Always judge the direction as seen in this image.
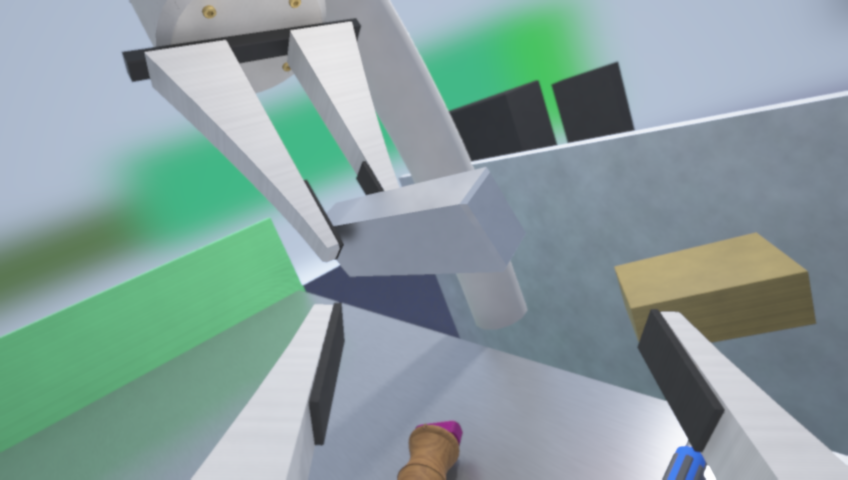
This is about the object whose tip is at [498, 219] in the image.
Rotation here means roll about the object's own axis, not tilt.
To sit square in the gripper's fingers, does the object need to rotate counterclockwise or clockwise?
Clockwise

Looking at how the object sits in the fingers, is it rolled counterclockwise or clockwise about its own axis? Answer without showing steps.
Counterclockwise
